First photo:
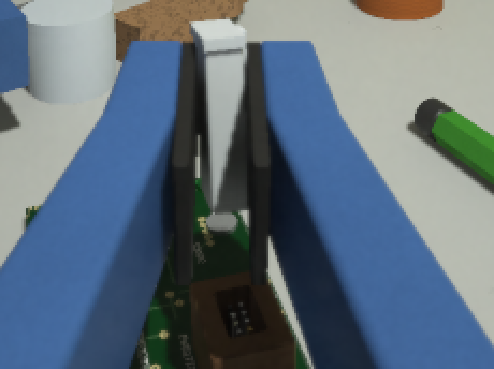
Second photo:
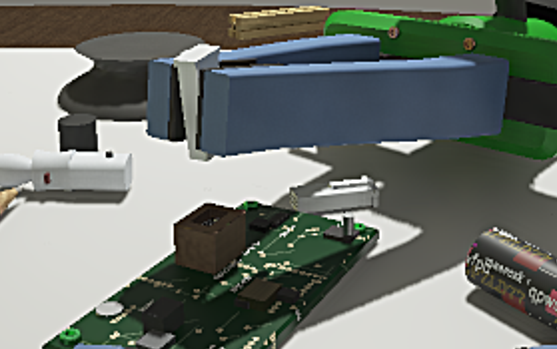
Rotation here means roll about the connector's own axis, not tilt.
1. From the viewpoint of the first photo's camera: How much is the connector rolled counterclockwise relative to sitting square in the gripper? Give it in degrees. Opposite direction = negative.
12.4
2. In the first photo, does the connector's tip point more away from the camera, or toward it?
away
